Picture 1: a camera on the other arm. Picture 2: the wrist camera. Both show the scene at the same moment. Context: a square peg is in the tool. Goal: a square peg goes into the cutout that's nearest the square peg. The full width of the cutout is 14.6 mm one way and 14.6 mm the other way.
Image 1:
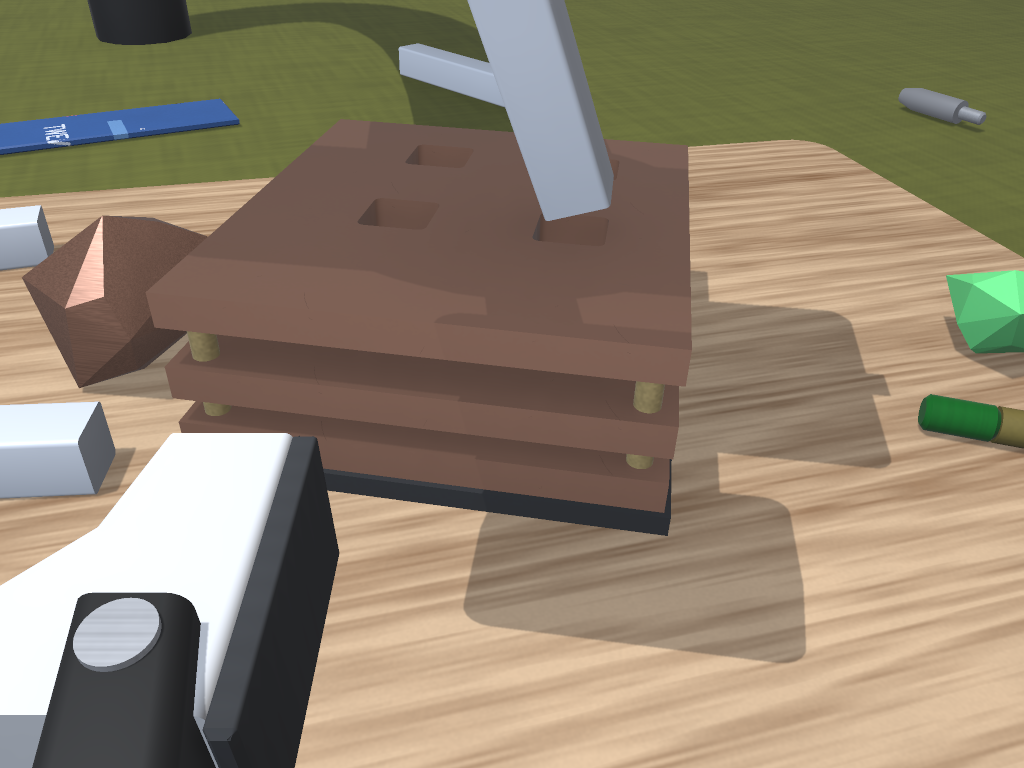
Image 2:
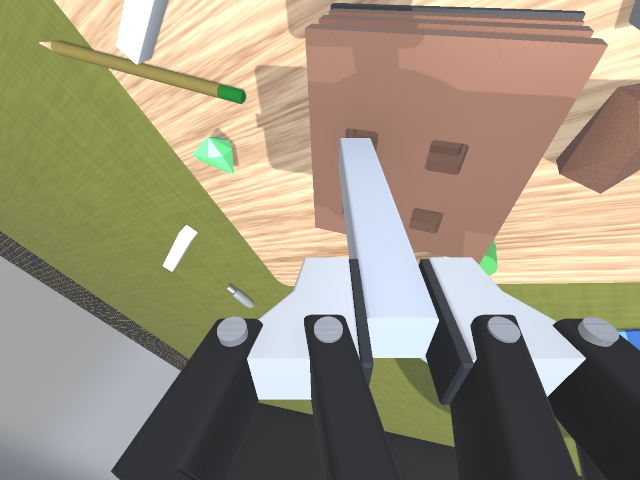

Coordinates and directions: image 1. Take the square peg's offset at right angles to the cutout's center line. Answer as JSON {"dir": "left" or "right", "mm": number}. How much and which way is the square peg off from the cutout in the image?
{"dir": "right", "mm": 1}
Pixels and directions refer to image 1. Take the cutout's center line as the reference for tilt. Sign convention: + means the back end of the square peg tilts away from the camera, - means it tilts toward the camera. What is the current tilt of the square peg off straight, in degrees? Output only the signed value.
-8
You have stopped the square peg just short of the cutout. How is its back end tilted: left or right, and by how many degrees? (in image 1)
Left, 19°
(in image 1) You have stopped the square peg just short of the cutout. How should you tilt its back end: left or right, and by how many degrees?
Right, 19°
